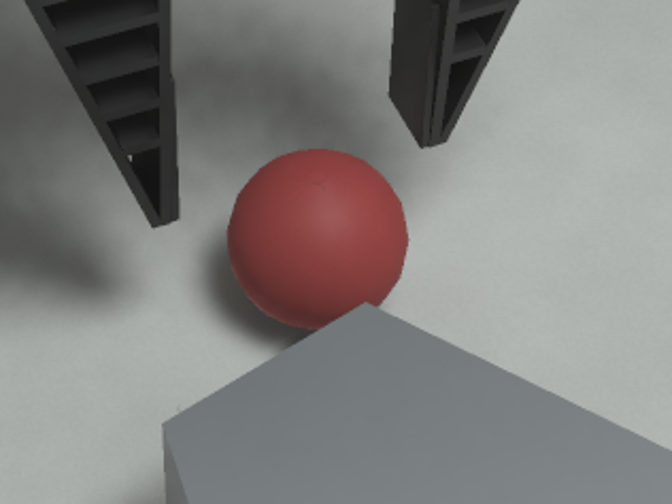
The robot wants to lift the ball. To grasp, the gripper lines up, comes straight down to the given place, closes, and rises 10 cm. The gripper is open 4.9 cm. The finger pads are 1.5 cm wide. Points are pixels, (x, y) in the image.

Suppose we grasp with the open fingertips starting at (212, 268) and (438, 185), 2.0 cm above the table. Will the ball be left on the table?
No
